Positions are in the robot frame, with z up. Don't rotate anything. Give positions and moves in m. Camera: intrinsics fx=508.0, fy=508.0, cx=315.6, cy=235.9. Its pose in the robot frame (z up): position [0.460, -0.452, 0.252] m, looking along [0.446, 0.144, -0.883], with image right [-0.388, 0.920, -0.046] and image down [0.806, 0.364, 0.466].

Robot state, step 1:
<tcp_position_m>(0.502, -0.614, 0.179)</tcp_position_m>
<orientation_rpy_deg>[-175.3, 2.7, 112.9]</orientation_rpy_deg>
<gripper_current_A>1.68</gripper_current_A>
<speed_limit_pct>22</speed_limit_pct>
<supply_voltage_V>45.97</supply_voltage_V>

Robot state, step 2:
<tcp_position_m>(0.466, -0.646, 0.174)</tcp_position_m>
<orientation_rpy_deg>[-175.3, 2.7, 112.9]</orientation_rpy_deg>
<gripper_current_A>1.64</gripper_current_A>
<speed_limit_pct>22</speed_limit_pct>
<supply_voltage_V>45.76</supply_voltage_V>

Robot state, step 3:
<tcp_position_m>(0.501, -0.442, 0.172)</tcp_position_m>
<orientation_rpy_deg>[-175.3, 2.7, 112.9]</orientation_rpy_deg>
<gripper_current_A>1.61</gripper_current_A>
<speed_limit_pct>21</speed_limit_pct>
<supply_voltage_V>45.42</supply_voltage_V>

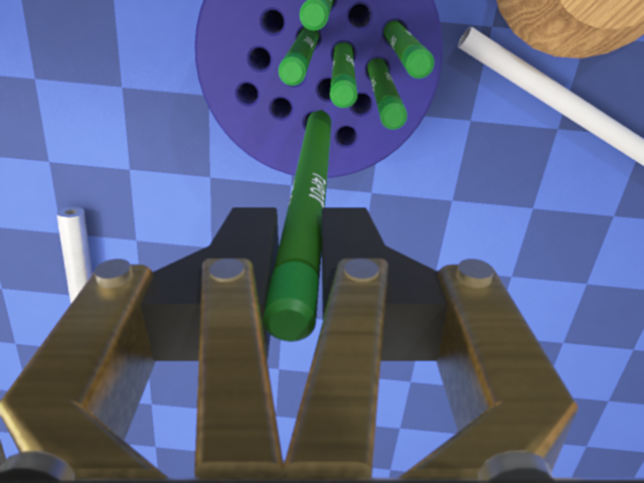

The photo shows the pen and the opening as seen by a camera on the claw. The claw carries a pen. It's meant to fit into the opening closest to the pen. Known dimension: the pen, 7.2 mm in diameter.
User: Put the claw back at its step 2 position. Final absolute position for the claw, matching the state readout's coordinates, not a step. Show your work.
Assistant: Now at (0.501, -0.442, 0.172)
Move by (-0.035, -0.204, 0.002)
x: 0.501 - 0.035 = 0.466
y: -0.442 - 0.204 = -0.646
z: 0.172 + 0.002 = 0.174
Final answer: (0.466, -0.646, 0.174)

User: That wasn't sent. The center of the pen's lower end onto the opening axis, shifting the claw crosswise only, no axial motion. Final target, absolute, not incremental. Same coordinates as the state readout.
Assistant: (0.502, -0.440, 0.172)
